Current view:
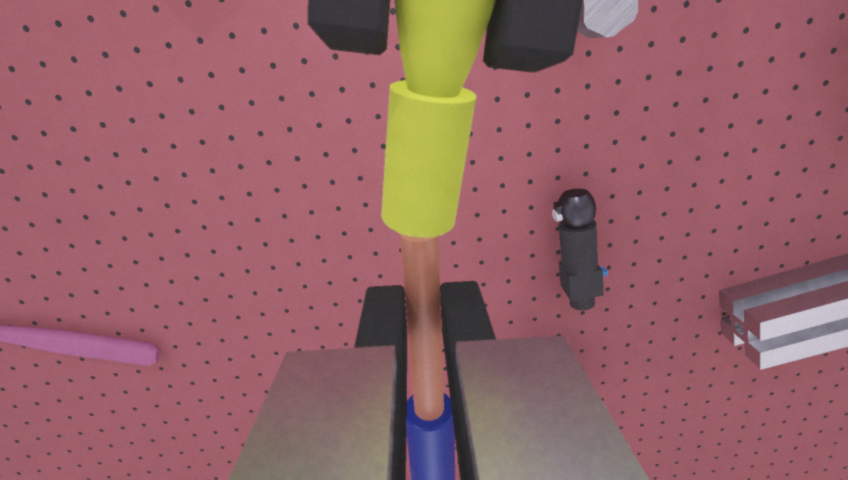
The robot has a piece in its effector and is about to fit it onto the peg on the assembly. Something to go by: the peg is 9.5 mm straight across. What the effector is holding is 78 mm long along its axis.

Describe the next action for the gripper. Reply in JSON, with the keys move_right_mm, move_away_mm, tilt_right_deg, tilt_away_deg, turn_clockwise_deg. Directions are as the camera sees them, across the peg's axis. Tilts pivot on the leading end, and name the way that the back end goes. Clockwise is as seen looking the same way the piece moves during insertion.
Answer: {"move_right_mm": 0.0, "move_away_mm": 19.9, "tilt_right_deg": -9, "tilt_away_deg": 3, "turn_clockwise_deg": 0}
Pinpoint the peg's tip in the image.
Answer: (419, 232)
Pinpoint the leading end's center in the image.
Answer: (418, 218)
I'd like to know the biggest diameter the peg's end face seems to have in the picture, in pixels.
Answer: 38 px
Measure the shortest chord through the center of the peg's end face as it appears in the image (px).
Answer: 18 px
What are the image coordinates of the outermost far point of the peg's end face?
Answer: (418, 223)
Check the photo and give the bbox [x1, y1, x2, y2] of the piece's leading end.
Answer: [381, 201, 454, 238]
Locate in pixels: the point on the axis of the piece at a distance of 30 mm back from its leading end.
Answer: (437, 50)
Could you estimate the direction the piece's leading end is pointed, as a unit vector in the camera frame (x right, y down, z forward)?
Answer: [-0.11, 0.84, 0.53]
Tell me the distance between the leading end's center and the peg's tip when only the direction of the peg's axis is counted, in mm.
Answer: 14 mm
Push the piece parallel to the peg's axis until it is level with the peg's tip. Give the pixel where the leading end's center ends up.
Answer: (421, 278)
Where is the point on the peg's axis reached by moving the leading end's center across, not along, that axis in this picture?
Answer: (416, 179)
